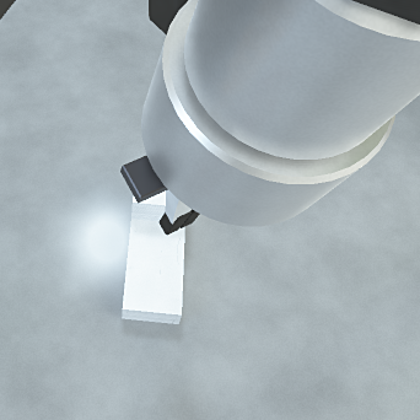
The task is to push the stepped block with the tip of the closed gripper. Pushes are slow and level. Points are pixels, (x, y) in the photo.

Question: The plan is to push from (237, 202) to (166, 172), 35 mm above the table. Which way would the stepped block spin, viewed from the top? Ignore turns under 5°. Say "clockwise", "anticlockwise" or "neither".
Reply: anticlockwise
